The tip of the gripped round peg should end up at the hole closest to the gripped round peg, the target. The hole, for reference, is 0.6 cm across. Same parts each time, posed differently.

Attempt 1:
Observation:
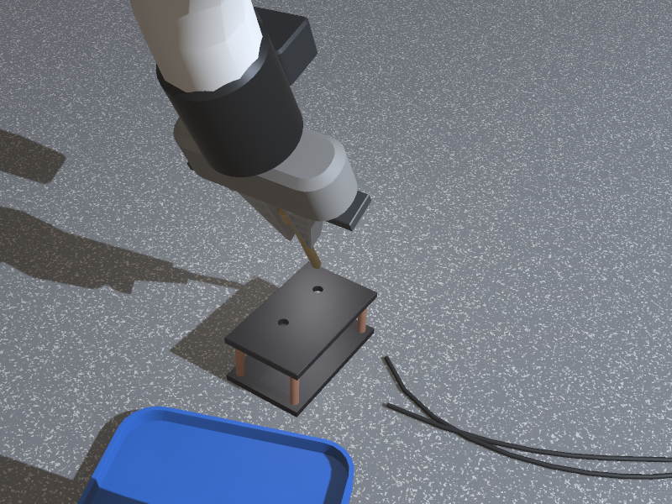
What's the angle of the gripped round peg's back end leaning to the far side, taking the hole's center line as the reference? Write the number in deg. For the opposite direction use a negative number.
-20

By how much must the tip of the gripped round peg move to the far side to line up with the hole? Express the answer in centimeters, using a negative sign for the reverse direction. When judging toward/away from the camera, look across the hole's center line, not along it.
-0.7
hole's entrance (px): (317, 289)
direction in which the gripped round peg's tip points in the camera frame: [0.23, 0.50, 0.84]

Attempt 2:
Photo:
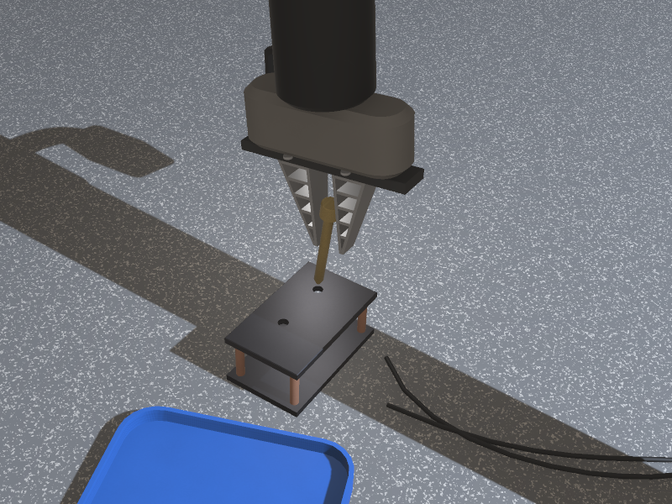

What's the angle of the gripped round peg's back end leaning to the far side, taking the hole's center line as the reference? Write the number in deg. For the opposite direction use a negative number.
-7

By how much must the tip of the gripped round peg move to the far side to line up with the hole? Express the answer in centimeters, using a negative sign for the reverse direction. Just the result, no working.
0.0
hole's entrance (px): (317, 289)
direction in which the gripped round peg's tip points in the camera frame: [-0.13, 0.68, 0.72]

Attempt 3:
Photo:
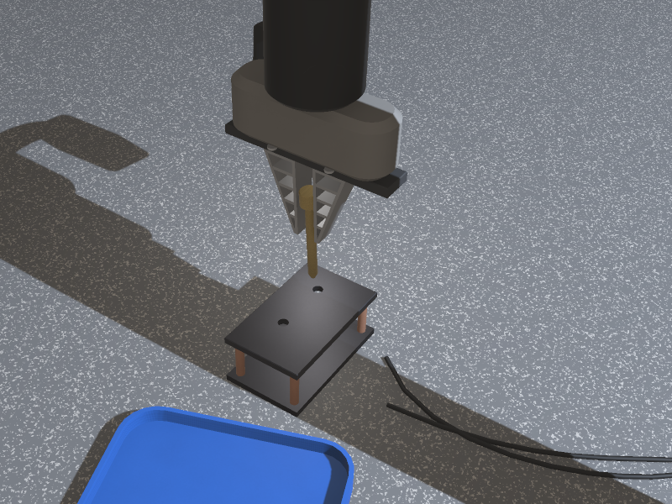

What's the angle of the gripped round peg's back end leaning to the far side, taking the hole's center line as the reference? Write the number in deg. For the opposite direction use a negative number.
-4

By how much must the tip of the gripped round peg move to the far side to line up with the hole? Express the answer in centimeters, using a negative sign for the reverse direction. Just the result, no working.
-0.1
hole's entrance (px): (317, 289)
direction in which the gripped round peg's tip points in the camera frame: [0.01, 0.73, 0.68]

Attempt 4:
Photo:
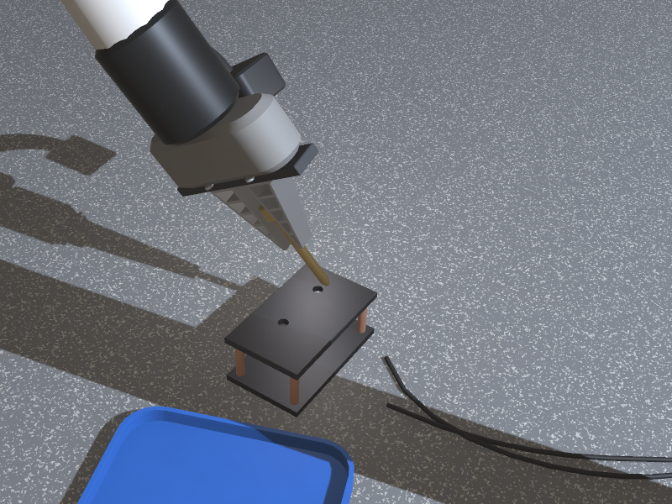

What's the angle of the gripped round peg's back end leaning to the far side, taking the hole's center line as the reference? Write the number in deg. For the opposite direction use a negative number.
7

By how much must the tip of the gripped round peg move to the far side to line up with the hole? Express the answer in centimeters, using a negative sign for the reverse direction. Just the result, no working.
-0.3
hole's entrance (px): (317, 289)
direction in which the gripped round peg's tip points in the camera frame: [0.52, 0.72, 0.46]

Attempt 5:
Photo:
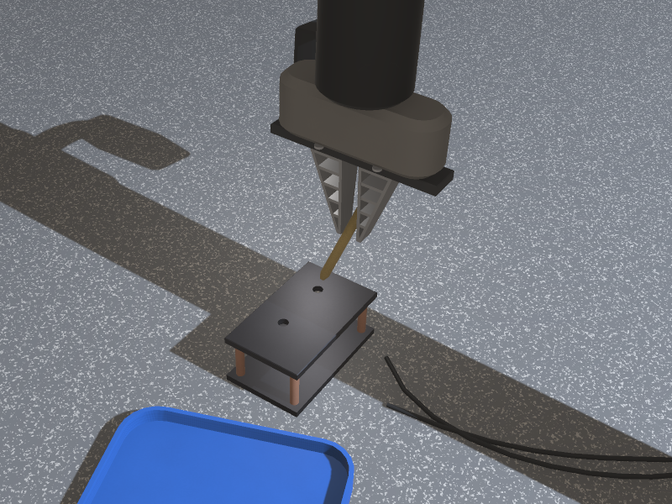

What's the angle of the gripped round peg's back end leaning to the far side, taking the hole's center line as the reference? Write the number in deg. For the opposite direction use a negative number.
16

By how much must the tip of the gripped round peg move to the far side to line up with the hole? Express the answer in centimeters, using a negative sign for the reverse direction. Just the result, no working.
0.4
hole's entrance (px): (317, 289)
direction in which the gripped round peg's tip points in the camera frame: [-0.46, 0.82, 0.35]

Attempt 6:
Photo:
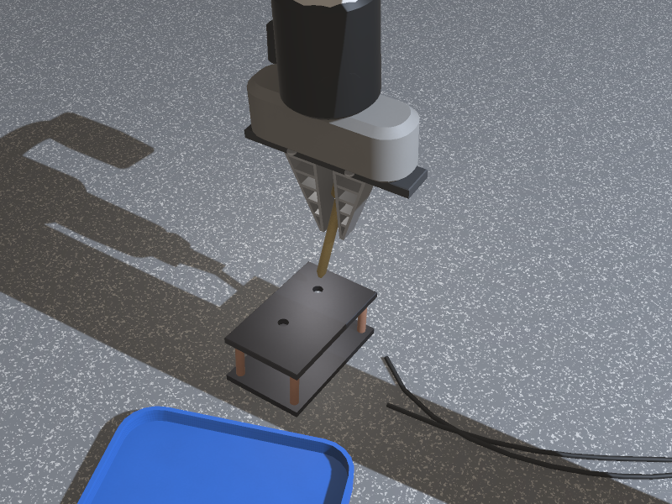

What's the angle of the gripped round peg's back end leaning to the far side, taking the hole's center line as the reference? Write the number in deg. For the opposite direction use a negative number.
7

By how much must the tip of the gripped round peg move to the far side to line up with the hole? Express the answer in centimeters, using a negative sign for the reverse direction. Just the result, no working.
-0.2
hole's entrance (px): (317, 289)
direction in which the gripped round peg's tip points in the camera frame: [-0.22, 0.83, 0.52]

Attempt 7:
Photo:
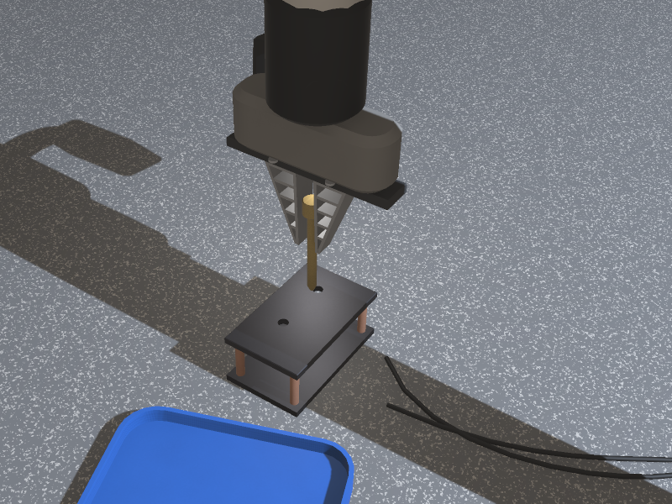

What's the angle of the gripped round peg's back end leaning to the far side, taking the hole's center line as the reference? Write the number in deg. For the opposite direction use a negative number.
0

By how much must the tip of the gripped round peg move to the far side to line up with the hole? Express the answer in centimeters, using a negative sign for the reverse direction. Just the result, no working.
0.0
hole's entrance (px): (317, 289)
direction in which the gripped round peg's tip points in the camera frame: [-0.03, 0.78, 0.63]

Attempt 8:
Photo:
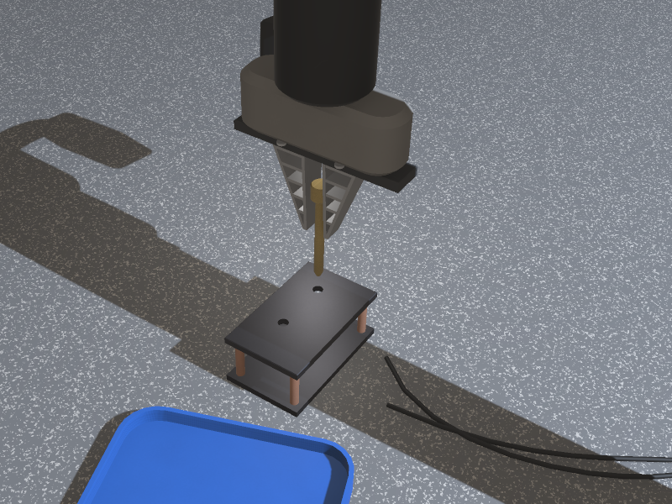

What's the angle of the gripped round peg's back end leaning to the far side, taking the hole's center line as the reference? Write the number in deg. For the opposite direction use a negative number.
0

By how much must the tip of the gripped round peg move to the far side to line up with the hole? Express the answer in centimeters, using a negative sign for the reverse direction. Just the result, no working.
0.0
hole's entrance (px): (317, 289)
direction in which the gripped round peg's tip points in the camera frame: [-0.04, 0.77, 0.63]
